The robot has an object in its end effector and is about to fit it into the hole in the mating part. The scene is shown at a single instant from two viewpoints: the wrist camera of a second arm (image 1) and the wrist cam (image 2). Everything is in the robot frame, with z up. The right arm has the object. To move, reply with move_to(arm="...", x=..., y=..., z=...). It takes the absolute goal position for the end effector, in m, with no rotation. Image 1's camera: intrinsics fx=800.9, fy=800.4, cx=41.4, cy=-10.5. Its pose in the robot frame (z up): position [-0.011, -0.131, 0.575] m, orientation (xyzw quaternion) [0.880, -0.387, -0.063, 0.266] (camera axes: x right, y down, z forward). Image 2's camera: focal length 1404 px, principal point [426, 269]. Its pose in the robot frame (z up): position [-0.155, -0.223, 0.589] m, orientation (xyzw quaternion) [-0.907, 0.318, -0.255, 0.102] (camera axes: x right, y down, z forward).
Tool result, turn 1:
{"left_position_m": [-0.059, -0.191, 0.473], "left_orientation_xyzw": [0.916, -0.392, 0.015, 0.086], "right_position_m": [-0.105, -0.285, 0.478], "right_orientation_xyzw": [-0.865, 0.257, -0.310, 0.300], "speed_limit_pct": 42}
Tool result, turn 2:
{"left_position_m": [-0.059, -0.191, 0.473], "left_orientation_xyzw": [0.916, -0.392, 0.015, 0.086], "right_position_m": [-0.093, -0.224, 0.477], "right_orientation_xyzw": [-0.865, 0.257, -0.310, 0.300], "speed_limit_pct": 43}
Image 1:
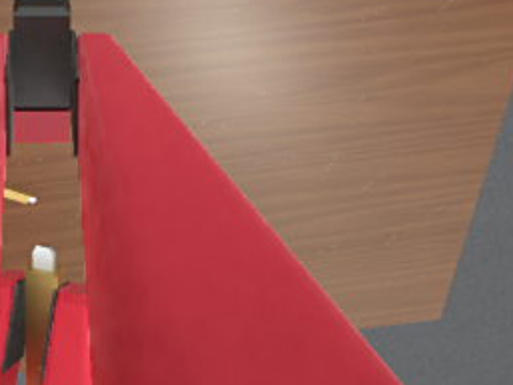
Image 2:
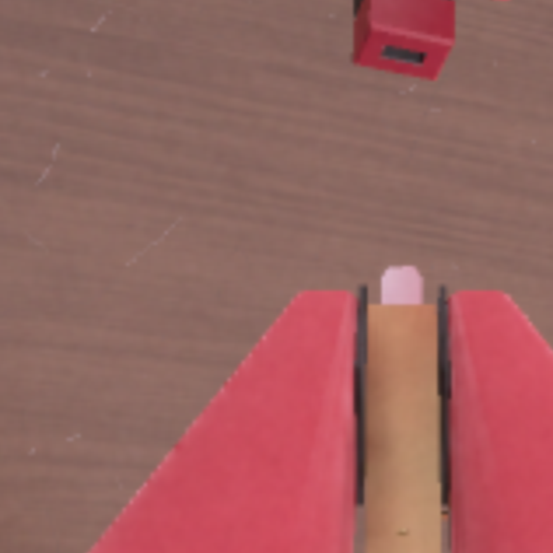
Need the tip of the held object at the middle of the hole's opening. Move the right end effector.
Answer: move_to(arm="right", x=-0.075, y=-0.207, z=0.475)
